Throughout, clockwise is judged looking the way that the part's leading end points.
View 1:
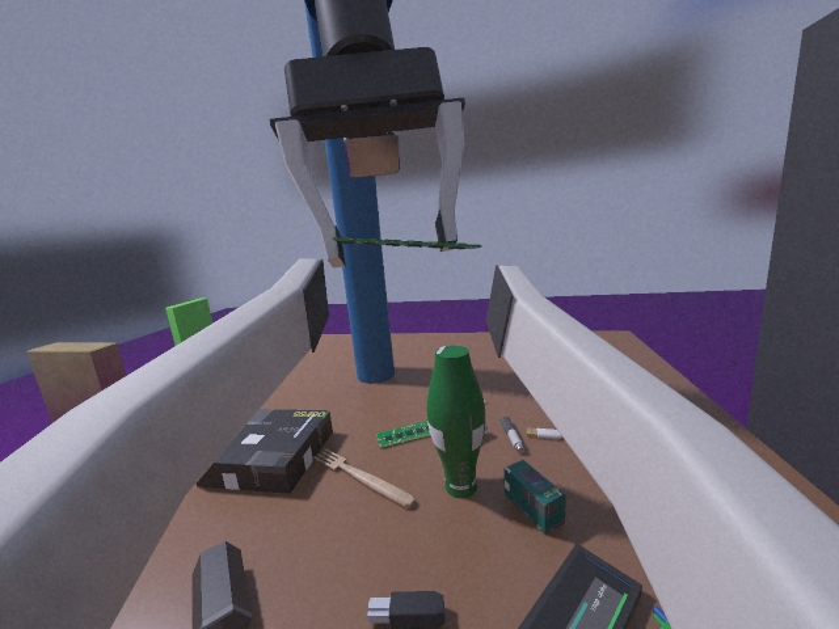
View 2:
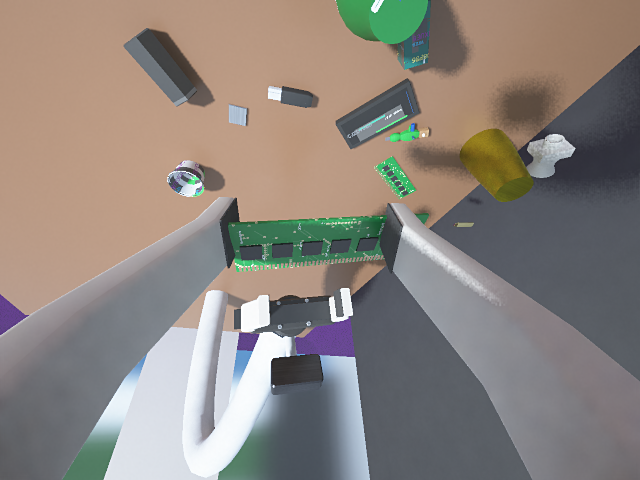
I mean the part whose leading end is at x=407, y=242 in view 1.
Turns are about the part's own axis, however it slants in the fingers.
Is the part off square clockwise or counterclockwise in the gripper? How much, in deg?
counterclockwise, 11.3°
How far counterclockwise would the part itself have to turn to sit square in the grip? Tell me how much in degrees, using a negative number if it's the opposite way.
-11.3
